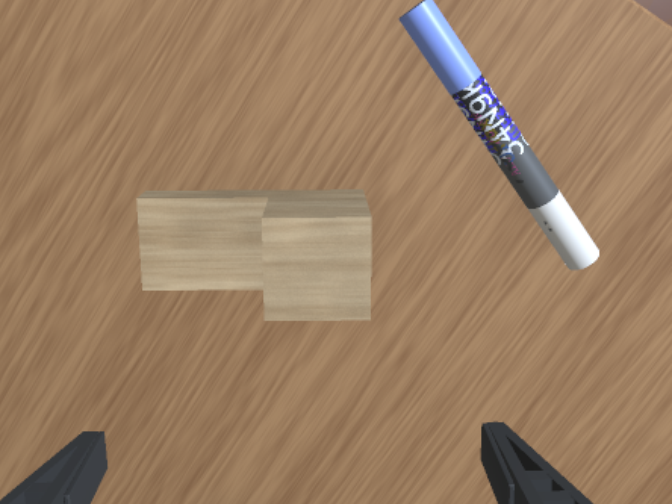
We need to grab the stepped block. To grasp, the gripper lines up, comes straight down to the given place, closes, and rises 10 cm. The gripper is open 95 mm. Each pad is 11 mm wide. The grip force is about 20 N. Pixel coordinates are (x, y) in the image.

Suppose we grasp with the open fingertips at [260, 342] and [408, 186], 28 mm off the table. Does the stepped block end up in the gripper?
No.
